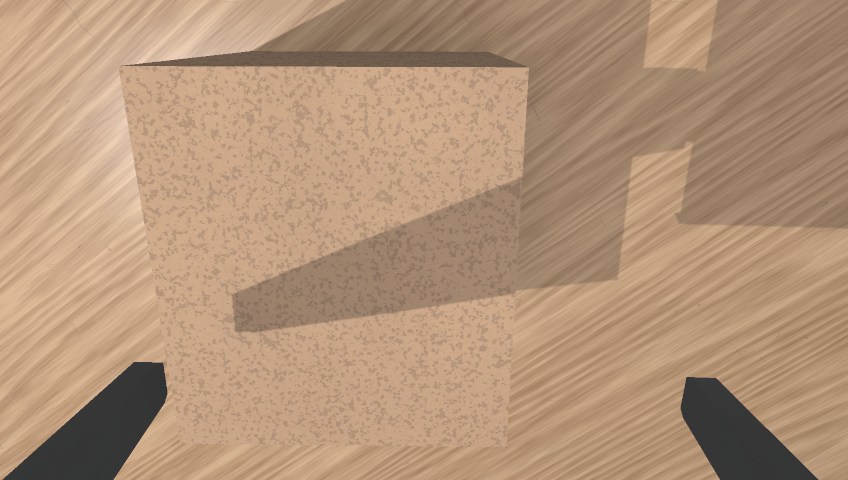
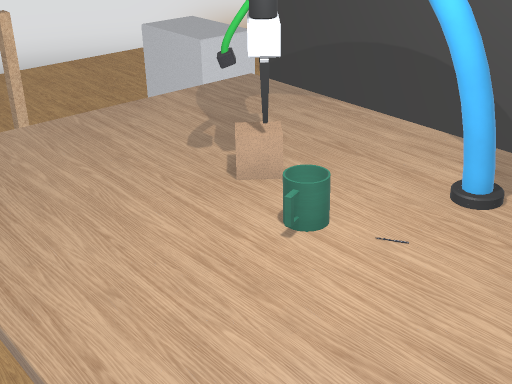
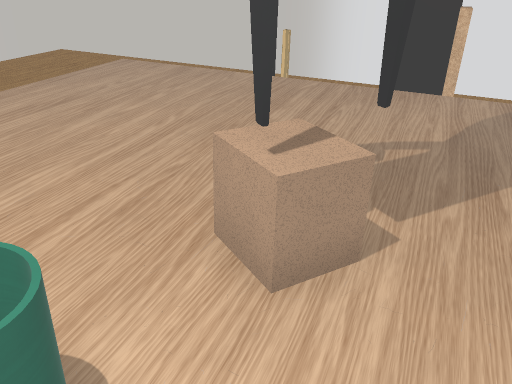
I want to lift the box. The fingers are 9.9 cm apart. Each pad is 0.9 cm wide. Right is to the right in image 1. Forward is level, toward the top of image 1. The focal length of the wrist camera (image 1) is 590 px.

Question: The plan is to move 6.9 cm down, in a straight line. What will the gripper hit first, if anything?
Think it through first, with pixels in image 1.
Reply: Path of the gripper's tip: [423, 385] to [427, 256]
Height above the table: 10.9 cm to 4.0 cm
After 2.2 cm, a finger hits the box at [192, 337].
Answer: The box

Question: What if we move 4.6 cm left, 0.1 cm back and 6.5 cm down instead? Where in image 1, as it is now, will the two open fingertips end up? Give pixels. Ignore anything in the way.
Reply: [105, 257] and [438, 266]

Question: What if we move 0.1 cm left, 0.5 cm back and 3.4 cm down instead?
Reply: [221, 320] and [619, 331]

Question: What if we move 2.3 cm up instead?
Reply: [103, 458] and [741, 477]

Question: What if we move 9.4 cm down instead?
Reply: [282, 225] and [573, 233]

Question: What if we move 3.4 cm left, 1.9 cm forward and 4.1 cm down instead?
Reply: [88, 219] and [488, 230]
